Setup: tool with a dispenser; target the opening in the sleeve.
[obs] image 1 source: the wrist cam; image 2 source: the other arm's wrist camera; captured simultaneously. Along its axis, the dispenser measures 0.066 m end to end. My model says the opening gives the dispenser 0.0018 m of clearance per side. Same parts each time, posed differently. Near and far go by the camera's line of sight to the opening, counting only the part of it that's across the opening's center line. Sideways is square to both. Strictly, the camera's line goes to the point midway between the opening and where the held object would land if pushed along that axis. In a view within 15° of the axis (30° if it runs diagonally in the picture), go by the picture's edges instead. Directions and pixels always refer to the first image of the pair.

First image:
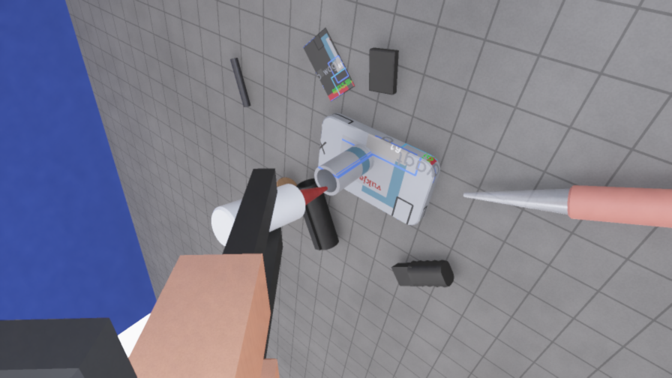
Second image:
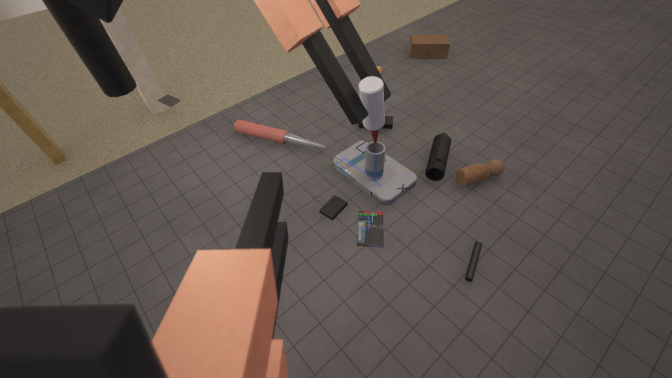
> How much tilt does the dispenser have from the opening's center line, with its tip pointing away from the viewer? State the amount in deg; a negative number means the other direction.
+7
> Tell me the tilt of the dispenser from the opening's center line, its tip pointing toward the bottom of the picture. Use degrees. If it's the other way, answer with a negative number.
+9

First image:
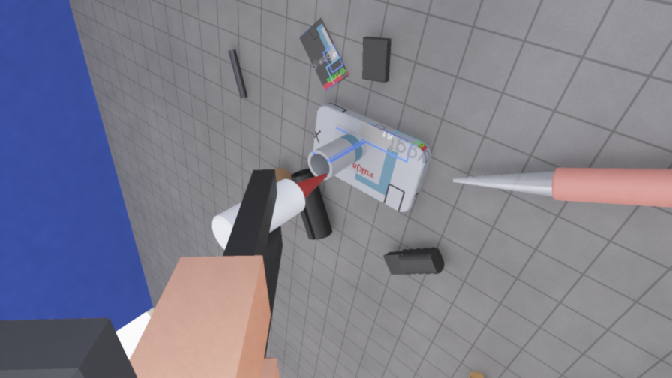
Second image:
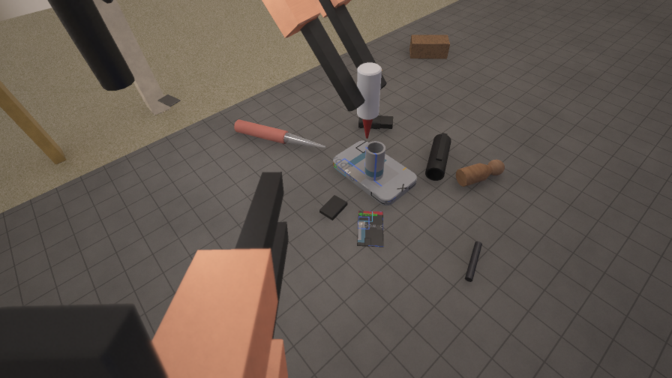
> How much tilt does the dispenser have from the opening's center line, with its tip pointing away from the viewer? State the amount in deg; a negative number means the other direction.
0
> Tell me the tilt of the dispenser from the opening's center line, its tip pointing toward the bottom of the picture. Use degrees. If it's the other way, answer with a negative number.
0
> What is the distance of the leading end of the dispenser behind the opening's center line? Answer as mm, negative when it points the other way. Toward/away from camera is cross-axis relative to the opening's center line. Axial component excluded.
-7.4

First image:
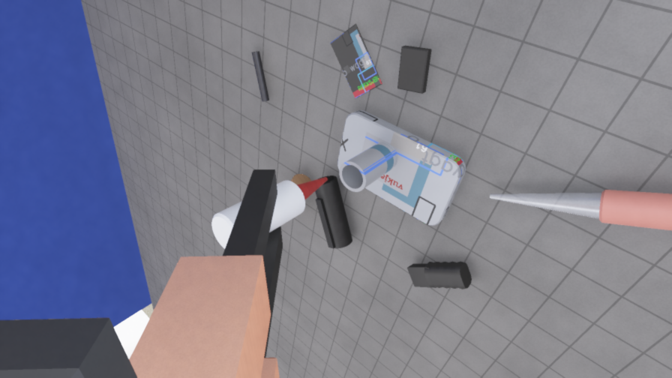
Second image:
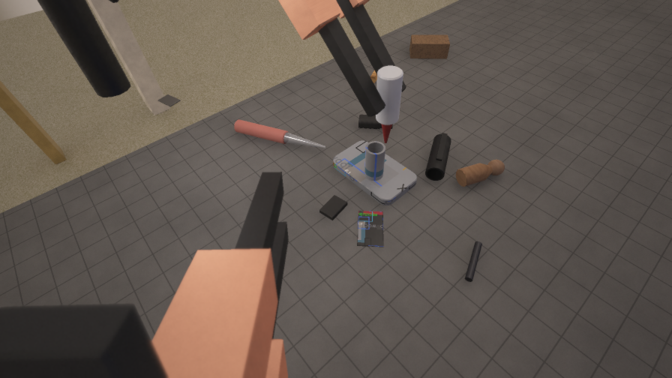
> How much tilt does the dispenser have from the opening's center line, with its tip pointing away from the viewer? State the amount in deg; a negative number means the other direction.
+1
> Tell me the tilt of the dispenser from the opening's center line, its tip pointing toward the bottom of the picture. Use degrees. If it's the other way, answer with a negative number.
+2
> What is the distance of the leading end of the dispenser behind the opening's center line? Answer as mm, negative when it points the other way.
+7.1

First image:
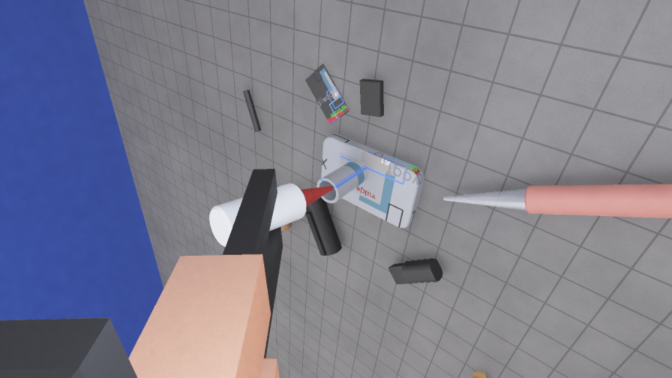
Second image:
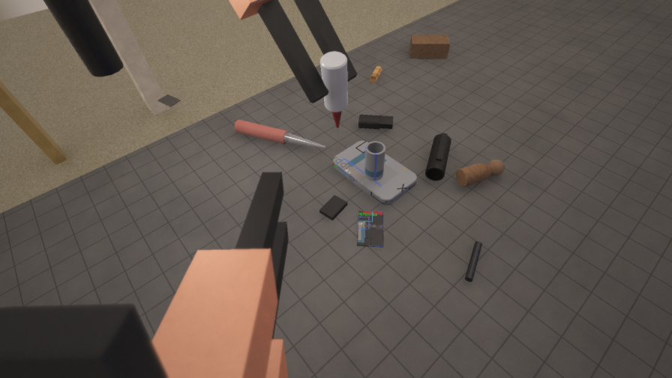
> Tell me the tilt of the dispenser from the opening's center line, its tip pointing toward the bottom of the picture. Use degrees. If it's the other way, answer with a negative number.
+10
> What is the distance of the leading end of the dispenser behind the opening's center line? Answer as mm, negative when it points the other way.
-32.8

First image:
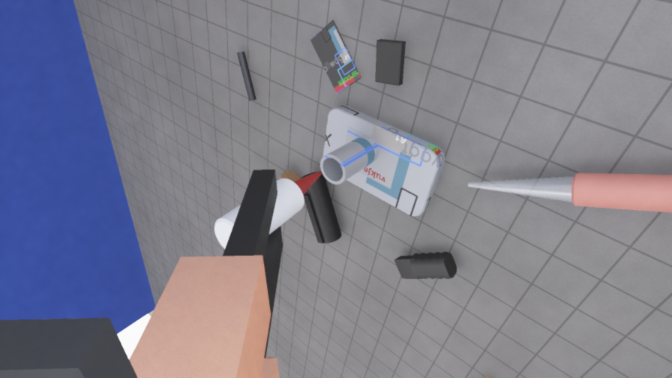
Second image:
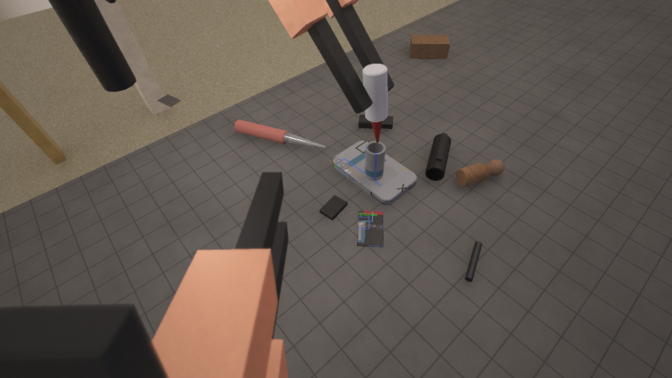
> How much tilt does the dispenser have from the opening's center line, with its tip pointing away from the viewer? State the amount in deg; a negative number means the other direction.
+4
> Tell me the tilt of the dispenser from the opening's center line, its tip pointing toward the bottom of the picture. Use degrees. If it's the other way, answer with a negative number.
-4
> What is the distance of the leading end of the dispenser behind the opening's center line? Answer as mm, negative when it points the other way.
+1.1
